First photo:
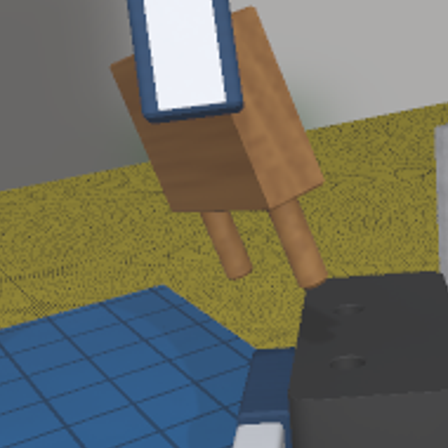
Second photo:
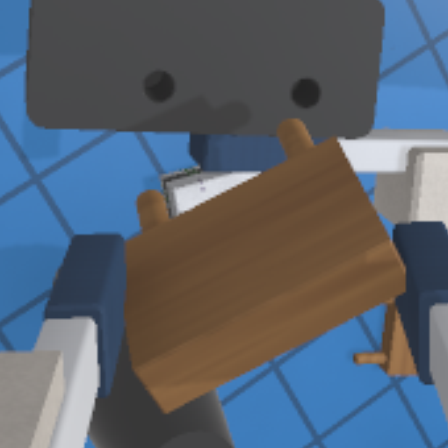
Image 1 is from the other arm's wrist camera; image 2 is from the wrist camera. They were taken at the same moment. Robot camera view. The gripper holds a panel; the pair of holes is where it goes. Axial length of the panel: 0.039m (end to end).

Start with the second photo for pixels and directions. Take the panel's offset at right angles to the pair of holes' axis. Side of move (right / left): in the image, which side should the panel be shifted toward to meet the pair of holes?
Right
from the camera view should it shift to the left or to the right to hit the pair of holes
to the right
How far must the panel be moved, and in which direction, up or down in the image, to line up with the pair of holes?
10.1 mm up
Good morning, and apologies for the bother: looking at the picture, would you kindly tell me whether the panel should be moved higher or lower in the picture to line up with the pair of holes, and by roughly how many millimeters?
Higher, by 10.1 mm
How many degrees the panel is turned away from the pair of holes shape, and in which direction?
33° counterclockwise
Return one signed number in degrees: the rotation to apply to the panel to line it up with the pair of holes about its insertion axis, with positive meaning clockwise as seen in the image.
33
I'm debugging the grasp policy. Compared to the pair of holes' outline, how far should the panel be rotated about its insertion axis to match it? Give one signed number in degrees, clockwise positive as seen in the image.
33°
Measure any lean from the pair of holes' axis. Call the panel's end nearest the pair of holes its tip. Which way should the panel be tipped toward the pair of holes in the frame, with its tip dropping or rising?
dropping
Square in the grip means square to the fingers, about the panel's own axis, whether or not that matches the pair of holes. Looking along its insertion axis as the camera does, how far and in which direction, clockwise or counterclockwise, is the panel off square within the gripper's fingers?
It's 23° counterclockwise off square in the fingers.
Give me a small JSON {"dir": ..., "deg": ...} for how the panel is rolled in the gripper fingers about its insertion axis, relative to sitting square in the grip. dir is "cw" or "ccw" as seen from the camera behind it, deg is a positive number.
{"dir": "ccw", "deg": 23}
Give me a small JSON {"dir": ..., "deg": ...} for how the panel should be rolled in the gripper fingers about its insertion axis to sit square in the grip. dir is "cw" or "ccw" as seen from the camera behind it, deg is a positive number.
{"dir": "cw", "deg": 23}
